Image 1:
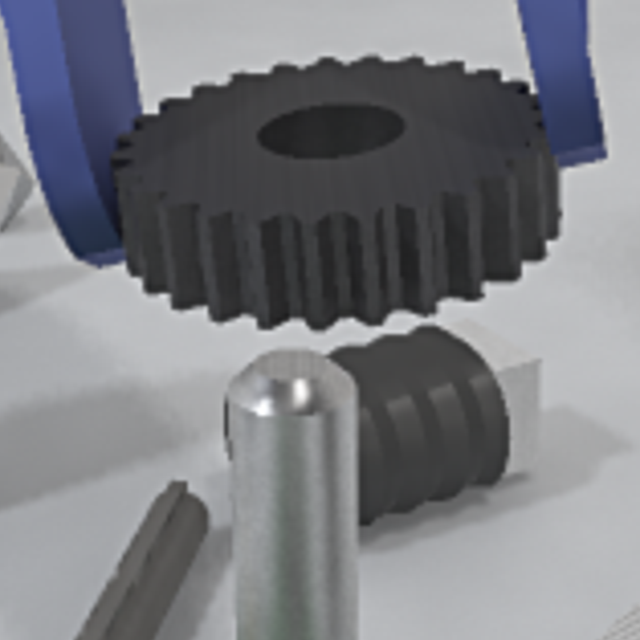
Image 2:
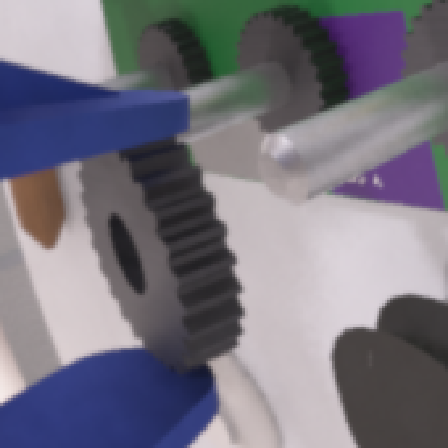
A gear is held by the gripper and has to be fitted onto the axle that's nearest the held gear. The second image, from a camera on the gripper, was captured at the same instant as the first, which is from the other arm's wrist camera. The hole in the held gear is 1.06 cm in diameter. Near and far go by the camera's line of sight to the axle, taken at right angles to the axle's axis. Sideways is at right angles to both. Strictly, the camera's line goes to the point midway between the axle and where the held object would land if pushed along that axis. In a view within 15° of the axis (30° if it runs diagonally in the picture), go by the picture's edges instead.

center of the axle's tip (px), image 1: (291, 364)
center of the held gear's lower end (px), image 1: (340, 228)
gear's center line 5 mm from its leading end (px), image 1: (334, 165)
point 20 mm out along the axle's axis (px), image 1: (285, 118)
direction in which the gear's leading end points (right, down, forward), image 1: [0.11, 0.92, 0.38]
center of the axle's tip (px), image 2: (272, 175)
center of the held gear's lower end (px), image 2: (178, 235)
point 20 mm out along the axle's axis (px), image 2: (144, 234)
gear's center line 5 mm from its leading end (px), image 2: (144, 247)
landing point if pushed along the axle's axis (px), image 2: (257, 198)
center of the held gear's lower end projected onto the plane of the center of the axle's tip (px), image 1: (342, 394)
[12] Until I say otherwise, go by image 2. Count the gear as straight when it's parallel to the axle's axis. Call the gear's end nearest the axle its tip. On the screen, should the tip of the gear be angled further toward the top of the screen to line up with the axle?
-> Yes
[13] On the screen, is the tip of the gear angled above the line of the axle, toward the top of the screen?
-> No
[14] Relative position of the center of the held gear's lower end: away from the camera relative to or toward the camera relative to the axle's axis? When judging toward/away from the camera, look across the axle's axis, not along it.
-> away
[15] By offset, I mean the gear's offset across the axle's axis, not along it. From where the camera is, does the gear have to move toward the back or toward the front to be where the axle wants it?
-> front
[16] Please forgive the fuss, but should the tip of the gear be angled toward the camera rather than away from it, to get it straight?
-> No
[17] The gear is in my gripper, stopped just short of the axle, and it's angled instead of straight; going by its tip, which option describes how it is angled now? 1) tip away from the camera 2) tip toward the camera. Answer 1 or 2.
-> 2
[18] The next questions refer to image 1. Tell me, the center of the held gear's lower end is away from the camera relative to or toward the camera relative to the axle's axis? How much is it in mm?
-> 5 mm toward
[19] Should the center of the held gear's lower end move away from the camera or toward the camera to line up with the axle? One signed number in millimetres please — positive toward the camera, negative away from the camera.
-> -5
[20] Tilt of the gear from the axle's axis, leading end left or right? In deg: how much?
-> 4.3 degrees right
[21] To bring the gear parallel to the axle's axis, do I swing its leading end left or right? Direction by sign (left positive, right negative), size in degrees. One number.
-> +4.3
